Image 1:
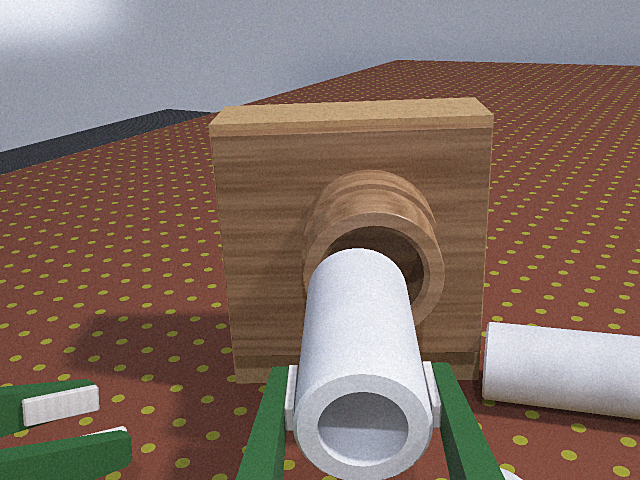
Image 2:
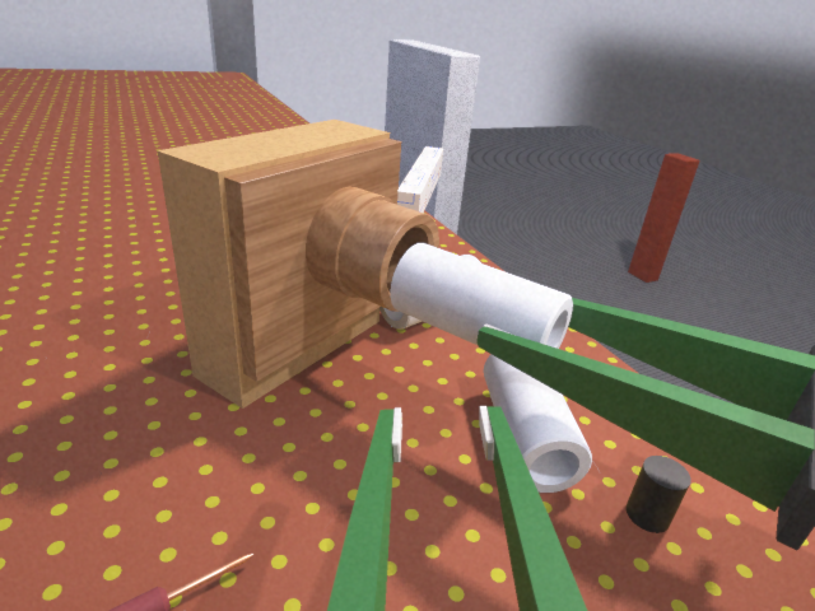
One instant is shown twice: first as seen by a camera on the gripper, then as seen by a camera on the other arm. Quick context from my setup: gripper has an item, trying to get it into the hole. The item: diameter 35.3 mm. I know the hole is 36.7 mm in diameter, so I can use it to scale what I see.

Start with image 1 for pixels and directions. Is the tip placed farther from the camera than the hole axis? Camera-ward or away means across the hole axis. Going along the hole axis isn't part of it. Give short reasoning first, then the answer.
Image 1: tip at [357, 293], hole at [373, 278]
Image 2: tip at [412, 277], hole at [411, 263]
Let g be the gap along the axis, d the offset away from image 1's camera, and s the offset to the right in image 1
s ≈ -6.2 mm
In image 1 it looks 5.0 mm out along the axis: 0.43 g + 0.9 d + 0.03 s = 5.0
In image 2 it looks 2.6 mm out along the axis: 0.87 g + 0.26 d + 0.41 s = 2.6
Solving: g = 4.9 mm, d = 3.4 mm
=> Yes

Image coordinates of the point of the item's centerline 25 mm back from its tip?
[358, 329]

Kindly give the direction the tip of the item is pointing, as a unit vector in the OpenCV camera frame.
[0.03, -0.38, 0.92]

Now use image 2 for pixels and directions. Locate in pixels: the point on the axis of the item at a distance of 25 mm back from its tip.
[455, 294]

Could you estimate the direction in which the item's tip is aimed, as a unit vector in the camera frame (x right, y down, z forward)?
[-0.81, -0.35, 0.47]

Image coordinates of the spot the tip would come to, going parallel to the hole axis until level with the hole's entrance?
[403, 274]

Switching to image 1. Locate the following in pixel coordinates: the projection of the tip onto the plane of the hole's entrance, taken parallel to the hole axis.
[356, 287]
